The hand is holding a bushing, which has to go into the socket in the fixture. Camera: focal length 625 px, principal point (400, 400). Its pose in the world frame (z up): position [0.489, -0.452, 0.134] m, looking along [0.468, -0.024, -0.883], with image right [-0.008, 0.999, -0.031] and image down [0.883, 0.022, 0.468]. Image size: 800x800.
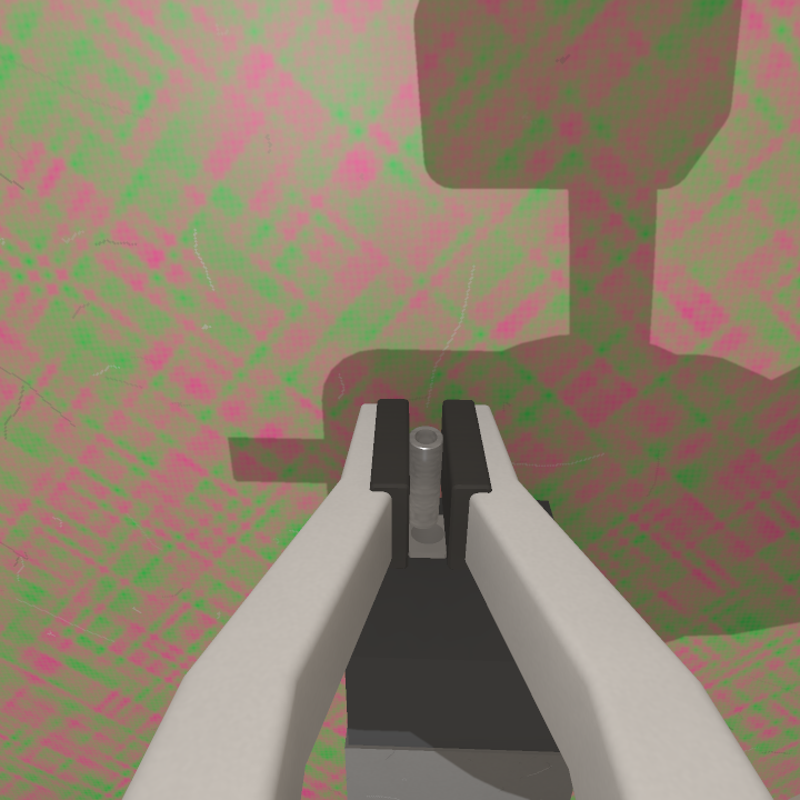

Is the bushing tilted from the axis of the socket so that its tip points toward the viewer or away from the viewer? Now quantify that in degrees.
11° away
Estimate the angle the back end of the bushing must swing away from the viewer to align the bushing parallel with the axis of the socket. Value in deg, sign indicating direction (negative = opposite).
11
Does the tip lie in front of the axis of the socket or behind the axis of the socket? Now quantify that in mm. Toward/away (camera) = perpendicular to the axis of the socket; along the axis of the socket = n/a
0.5 mm behind
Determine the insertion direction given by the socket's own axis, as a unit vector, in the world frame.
[1.00, 0.00, 0.00]
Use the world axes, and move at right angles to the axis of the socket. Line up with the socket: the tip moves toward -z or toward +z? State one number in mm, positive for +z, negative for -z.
0.6
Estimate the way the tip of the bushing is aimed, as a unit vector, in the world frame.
[0.98, 0.00, -0.19]
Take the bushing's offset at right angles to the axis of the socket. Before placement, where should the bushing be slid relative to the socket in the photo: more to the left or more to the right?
It should be slid more to the right.
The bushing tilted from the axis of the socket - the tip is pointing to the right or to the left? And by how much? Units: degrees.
0°
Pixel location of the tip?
(422, 516)
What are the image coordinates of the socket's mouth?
(427, 532)
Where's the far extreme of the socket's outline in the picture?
(427, 522)
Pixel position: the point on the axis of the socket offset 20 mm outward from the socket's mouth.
(430, 462)
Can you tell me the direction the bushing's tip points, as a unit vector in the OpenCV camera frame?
[0.00, 0.78, 0.63]
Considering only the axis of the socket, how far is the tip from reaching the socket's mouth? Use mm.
4.3 mm
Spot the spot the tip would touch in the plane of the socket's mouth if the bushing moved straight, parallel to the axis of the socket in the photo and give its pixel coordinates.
(422, 531)
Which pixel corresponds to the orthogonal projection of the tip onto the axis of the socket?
(428, 518)
